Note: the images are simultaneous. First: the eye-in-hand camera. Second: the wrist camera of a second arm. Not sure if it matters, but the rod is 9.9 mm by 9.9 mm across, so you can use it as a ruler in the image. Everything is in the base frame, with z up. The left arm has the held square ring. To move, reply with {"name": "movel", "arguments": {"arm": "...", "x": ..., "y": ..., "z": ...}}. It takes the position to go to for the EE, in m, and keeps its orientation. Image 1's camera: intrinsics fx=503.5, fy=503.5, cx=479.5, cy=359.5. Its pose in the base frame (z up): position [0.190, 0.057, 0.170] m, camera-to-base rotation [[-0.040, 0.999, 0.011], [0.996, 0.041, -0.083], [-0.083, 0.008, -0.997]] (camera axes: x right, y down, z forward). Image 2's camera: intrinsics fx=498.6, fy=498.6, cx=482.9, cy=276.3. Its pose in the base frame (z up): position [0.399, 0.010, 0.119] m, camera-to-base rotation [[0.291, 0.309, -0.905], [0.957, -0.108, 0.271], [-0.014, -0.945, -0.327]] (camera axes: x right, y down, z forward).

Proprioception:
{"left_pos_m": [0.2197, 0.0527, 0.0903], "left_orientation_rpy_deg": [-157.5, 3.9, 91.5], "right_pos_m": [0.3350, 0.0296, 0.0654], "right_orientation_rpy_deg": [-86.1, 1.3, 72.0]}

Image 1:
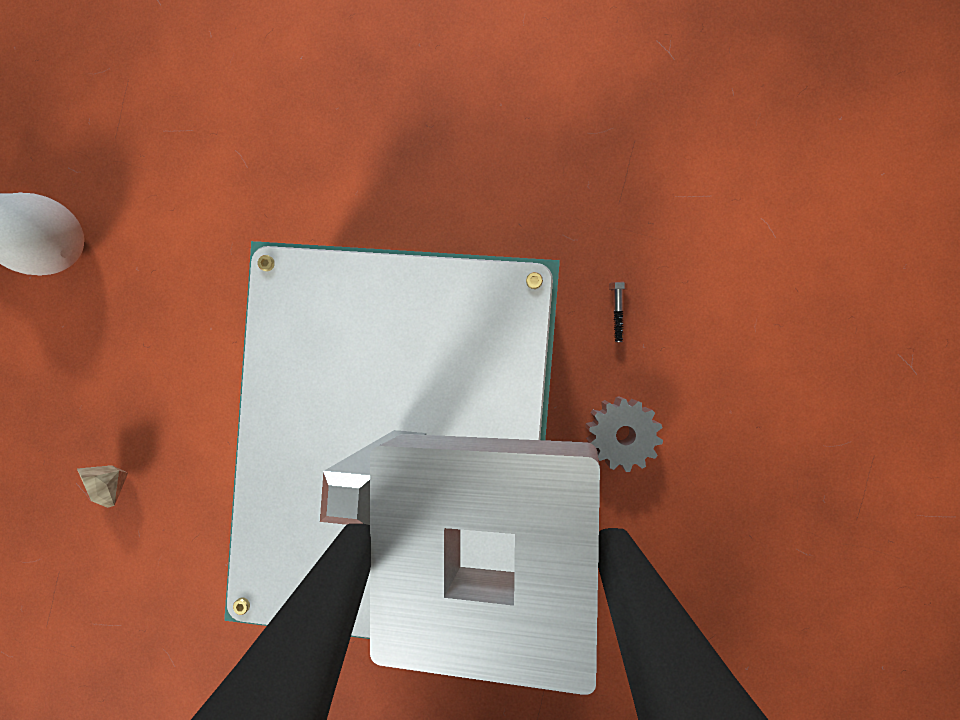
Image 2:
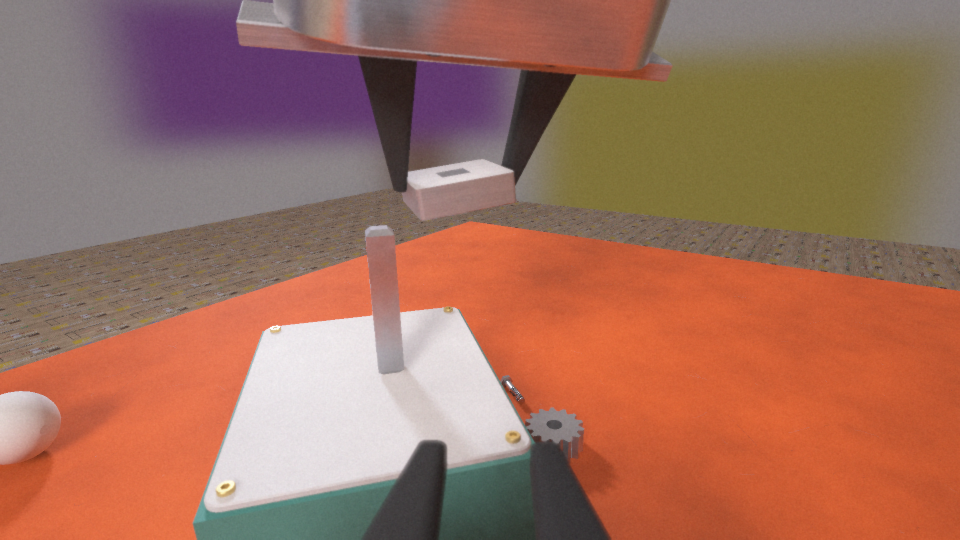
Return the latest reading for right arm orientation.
[-86.1, 1.3, 72.0]

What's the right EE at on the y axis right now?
0.0296
